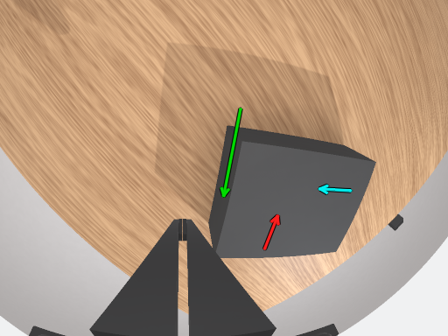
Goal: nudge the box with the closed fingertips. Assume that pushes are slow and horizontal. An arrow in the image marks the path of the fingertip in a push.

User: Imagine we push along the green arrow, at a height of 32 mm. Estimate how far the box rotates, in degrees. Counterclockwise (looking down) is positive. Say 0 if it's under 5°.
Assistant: 30

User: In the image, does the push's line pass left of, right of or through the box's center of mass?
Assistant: Left of it

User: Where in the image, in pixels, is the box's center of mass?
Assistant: (292, 196)

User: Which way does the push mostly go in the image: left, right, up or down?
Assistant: down
